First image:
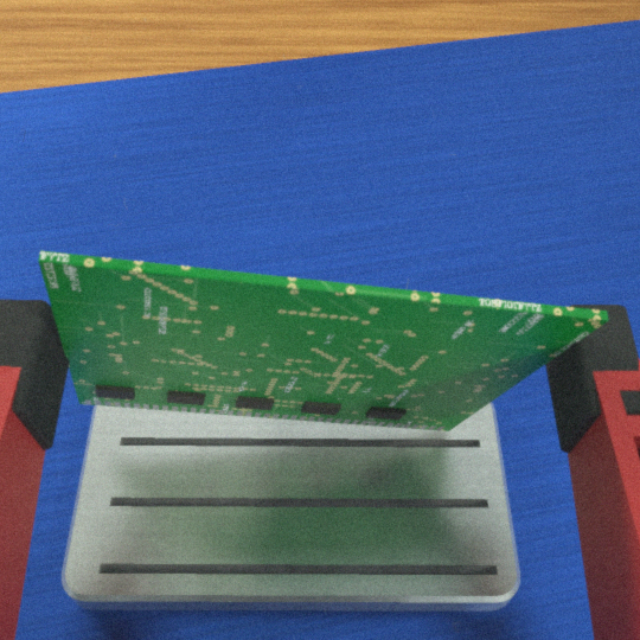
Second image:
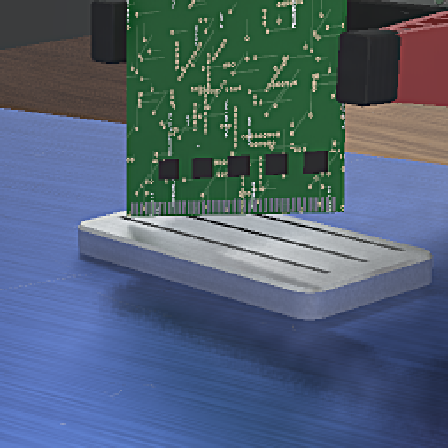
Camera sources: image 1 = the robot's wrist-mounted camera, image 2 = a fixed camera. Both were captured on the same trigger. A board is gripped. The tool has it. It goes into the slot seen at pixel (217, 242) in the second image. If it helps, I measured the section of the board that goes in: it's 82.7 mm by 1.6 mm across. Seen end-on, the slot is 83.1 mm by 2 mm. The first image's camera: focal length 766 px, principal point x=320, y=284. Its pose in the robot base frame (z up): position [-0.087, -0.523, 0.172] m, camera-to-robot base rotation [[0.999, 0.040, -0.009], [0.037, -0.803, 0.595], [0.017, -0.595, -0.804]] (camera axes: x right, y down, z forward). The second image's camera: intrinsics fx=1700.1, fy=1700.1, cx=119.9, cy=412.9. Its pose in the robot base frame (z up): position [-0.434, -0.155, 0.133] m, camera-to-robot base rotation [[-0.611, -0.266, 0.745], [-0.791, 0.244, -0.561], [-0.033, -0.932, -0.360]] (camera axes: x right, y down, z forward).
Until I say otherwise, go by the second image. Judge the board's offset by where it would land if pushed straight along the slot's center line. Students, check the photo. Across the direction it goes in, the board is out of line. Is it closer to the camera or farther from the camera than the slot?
Closer
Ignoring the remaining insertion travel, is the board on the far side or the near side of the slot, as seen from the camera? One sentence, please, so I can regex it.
It is on the near side.
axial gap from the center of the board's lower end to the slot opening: 9.4 mm
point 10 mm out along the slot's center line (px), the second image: x=217, y=207
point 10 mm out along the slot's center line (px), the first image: x=300, y=423
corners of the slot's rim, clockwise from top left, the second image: x=120, y=218, x=126, y=216, x=326, y=270, x=321, y=272
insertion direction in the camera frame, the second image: [0.03, 0.93, 0.36]
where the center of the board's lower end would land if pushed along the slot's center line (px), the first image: x=273, y=433
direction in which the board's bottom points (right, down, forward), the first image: [-0.20, 0.41, 0.89]
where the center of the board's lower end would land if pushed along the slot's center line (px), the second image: x=228, y=249
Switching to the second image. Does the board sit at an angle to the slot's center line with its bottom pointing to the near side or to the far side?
near side
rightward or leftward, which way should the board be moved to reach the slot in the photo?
leftward
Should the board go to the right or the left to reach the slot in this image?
The left
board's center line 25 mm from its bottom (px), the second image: x=228, y=120
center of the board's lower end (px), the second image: x=227, y=214
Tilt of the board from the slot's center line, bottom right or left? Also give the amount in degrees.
1° left
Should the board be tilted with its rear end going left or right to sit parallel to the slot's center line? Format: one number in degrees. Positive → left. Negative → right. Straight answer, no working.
1
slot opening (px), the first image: x=300, y=442
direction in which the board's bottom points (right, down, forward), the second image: [0.00, 1.00, 0.10]
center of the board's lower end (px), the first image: x=271, y=415
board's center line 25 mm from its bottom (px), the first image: x=290, y=381
